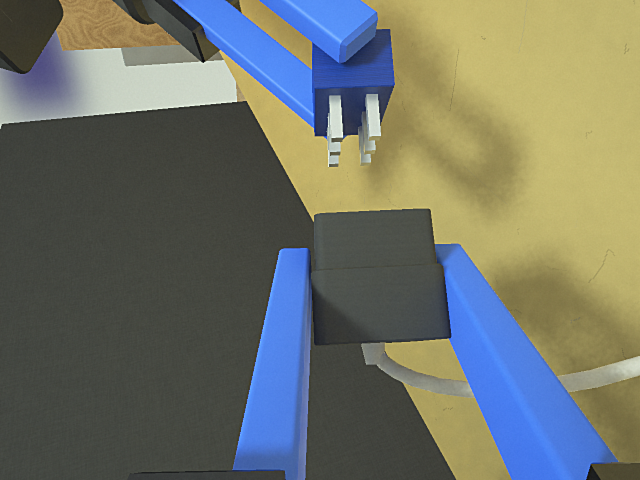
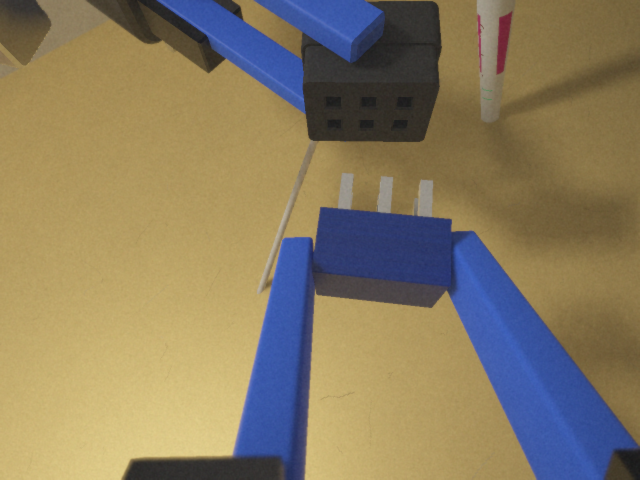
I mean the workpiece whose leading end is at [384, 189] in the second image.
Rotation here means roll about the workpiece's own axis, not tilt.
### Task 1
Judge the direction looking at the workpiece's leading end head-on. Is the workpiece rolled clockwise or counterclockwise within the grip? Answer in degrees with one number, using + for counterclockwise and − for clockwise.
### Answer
0.0
